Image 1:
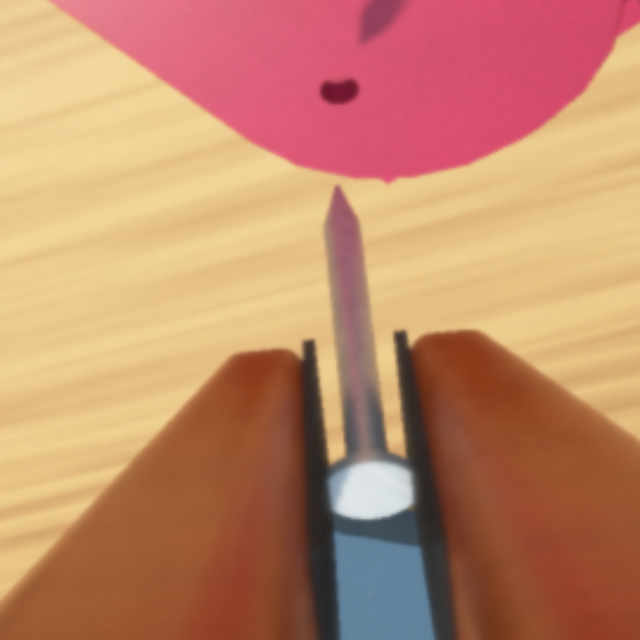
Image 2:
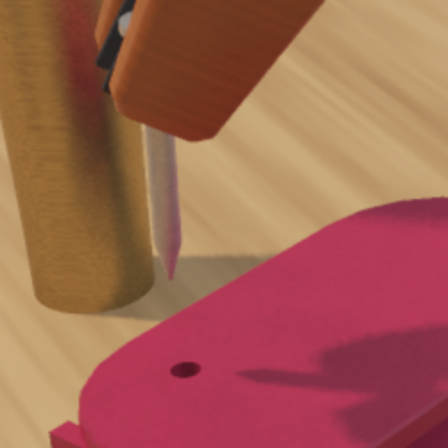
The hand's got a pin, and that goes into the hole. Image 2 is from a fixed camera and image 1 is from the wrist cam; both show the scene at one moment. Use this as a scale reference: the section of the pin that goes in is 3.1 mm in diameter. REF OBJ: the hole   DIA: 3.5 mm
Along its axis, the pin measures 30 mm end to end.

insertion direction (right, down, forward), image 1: [-0.03, -0.70, 0.71]
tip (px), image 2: (170, 279)
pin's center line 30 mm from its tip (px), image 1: (370, 488)
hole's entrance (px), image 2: (185, 369)
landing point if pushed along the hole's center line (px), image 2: (180, 366)
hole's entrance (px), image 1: (339, 90)

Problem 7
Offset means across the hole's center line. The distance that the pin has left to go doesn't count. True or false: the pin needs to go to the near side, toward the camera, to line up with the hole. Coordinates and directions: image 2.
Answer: True

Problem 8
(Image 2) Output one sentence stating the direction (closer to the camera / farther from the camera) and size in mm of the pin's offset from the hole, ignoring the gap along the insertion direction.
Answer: The pin is 1.0 mm farther from the camera.
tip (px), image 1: (337, 186)
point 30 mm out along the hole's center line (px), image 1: (367, 365)

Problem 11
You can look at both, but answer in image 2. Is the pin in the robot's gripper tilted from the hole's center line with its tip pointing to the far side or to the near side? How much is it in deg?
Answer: 0°

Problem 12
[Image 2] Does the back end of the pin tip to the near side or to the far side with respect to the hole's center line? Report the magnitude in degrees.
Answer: 0°
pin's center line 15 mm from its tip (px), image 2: (161, 155)
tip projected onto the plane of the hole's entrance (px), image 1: (328, 94)

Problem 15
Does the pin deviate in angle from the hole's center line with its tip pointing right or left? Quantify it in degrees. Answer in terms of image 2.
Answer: left, 2°

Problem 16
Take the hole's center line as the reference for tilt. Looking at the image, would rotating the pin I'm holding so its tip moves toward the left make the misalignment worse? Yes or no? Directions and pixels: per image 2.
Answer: Yes
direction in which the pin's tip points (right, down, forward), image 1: [-0.03, -0.67, 0.74]
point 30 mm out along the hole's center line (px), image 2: (156, 125)
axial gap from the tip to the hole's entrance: 11.1 mm

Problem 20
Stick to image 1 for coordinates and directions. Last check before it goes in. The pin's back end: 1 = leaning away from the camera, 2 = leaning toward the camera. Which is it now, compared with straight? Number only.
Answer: 2

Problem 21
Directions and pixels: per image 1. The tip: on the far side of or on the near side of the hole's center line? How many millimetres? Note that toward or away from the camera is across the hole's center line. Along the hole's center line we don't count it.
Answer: far side, 0.4 mm
